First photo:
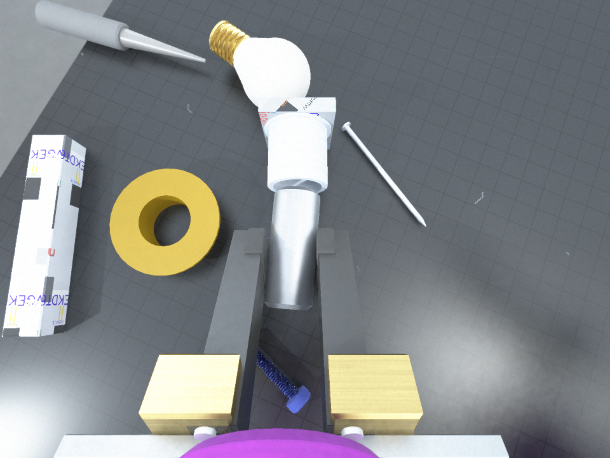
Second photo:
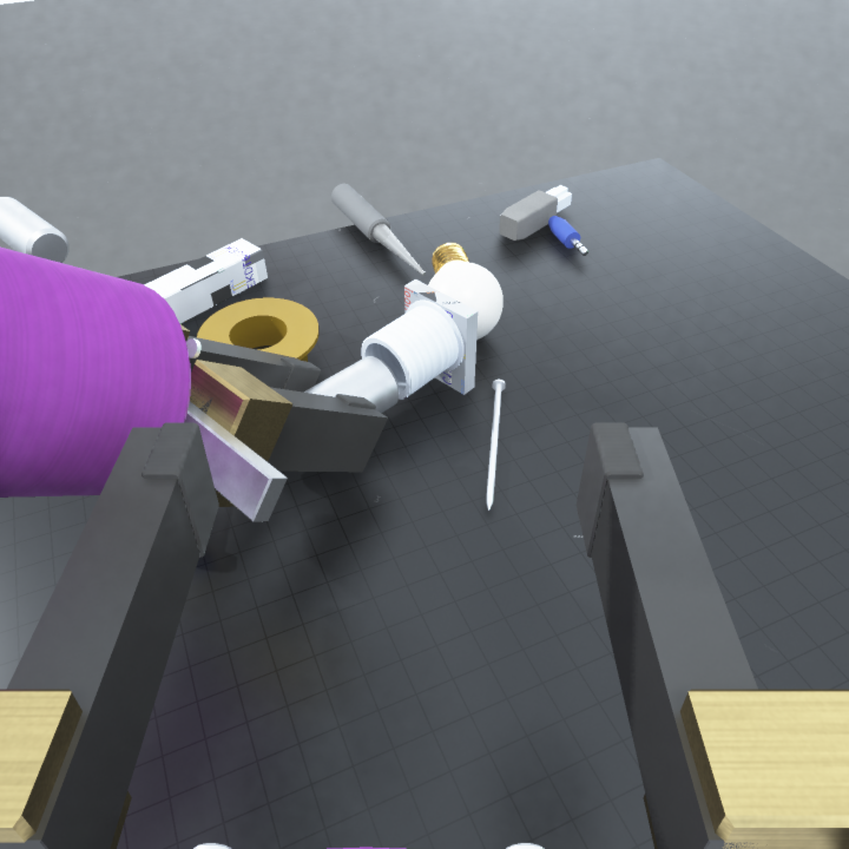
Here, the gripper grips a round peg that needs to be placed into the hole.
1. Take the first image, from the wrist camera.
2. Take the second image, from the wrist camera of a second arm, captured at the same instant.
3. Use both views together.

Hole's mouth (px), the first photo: [297, 187]
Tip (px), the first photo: [297, 191]
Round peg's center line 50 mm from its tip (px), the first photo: [288, 300]
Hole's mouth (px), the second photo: [385, 368]
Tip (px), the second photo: [384, 378]
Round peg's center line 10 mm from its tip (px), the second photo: [364, 390]
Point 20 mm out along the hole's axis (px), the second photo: [347, 394]
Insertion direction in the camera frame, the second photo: [0.68, -0.51, 0.52]
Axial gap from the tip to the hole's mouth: 0.8 mm
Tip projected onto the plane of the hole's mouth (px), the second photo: [385, 377]
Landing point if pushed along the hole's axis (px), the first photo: [297, 190]

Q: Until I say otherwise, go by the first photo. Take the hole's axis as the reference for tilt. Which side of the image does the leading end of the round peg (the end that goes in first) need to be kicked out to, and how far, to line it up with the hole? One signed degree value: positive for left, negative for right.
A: 4.5°

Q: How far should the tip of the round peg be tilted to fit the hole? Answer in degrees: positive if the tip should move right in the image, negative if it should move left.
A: -4.5°

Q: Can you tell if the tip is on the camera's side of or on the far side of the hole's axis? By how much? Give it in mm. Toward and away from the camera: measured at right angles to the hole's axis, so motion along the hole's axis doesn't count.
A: Far side, 4.5 mm

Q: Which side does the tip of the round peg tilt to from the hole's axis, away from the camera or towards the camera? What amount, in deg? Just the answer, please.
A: Towards, 0.1°
